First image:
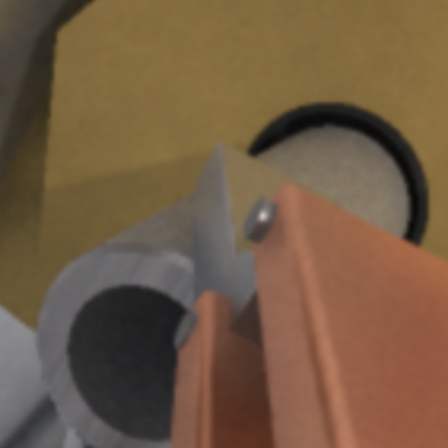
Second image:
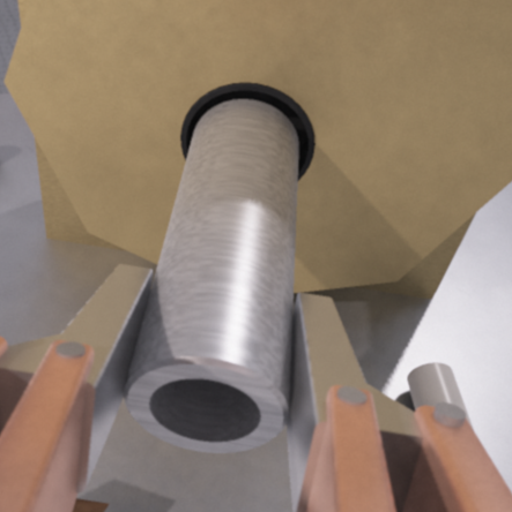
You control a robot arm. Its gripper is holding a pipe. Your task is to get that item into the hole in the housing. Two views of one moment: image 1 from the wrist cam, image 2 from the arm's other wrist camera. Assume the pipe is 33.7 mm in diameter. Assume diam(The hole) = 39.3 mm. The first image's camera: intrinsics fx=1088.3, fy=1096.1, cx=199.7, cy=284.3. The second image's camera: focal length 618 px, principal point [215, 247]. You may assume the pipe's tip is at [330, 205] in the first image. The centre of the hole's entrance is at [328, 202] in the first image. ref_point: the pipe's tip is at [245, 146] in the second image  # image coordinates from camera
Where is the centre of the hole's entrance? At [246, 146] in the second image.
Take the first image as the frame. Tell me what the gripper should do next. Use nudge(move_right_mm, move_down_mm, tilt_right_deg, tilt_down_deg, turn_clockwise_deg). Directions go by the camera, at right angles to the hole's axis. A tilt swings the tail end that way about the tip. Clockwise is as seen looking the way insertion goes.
nudge(-1.0, -0.1, 0, 0, 0)

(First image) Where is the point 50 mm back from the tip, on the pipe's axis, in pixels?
[254, 269]

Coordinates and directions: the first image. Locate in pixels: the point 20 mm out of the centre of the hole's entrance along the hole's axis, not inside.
[302, 224]

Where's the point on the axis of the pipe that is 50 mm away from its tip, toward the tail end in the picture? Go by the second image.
[228, 253]

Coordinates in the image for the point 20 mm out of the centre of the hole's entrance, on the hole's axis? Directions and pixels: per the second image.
[240, 183]

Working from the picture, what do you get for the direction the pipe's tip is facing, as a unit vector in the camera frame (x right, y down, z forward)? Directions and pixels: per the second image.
[0.12, -0.67, 0.73]

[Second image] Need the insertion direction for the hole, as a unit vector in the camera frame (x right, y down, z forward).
[0.12, -0.67, 0.73]

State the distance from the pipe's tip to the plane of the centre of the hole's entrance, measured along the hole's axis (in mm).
1.9 mm

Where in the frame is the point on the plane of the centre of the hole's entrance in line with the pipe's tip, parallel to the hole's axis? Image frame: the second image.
[245, 143]

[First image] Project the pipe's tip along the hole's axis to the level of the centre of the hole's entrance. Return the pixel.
[333, 203]
